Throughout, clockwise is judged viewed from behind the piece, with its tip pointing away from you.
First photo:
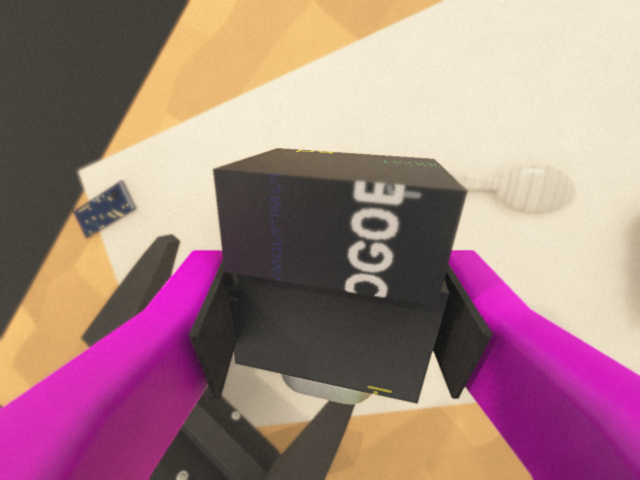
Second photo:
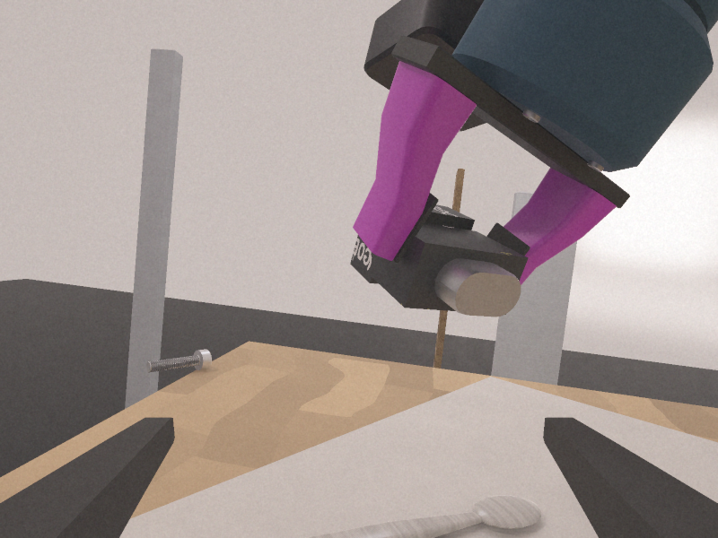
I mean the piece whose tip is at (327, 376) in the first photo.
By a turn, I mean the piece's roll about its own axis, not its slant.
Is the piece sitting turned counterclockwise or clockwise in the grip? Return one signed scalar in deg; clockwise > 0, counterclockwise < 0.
13

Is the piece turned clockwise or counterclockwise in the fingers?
Clockwise
